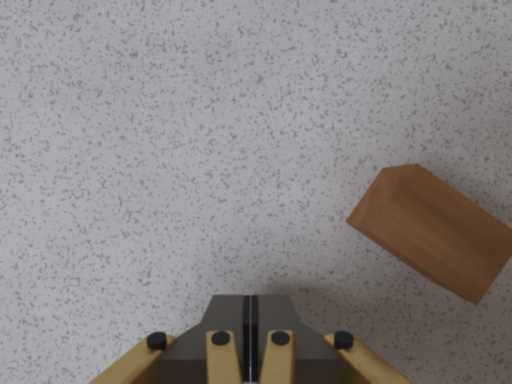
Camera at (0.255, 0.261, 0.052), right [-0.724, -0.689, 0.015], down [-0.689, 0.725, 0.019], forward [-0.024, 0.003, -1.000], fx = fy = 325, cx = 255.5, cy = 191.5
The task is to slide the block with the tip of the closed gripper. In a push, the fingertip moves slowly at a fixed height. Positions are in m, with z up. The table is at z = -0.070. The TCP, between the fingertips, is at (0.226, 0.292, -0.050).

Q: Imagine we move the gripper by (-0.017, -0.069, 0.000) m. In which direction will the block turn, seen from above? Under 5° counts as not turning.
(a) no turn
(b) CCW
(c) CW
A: c

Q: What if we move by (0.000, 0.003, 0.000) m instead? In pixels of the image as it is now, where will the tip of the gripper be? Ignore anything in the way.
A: (244, 327)

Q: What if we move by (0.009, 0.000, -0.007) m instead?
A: (231, 295)
